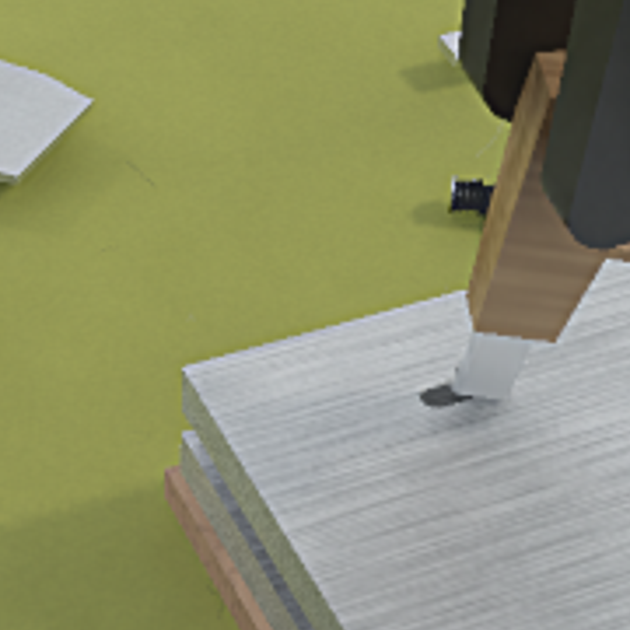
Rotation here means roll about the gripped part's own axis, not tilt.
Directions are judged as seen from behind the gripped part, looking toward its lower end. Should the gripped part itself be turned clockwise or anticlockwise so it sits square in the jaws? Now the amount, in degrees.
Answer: anticlockwise, 22 degrees
